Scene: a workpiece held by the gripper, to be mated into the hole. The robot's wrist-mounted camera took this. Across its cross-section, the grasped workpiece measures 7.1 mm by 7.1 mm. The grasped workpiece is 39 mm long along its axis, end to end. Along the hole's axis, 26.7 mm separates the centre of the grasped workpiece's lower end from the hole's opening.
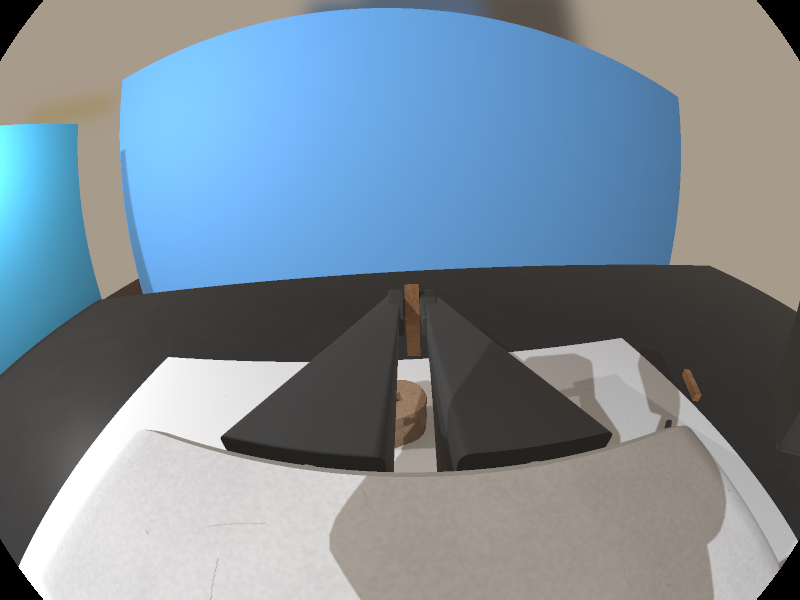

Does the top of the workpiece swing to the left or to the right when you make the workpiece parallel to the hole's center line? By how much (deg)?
right, 1.3 deg
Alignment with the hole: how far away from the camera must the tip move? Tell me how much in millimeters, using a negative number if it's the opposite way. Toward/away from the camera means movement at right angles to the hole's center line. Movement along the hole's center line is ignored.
-7.1
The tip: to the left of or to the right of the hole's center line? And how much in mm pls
right, 10.4 mm
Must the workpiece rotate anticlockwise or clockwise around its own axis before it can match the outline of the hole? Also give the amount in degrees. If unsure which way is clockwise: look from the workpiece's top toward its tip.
Can't tell exactly from this view: probably between 1.0 deg anticlockwise and 30.0 deg anticlockwise. I'd look again from closer, or from another side.
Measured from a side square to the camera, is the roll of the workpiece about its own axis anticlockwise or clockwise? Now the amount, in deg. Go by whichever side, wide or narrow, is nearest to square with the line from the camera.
Unclear from this view: somewhere between 15.0 deg clockwise and 14.0 deg anticlockwise. A closer look or another angle would help.
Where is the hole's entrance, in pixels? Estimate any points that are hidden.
(396, 396)
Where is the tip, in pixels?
(413, 352)
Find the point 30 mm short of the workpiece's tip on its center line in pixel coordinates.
(412, 303)
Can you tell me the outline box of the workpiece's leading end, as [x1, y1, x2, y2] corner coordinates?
[407, 348, 420, 356]
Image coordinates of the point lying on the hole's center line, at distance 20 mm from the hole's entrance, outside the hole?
(395, 370)
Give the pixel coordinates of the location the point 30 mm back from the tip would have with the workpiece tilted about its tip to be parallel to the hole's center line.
(413, 303)
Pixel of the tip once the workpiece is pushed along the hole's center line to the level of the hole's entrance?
(413, 388)
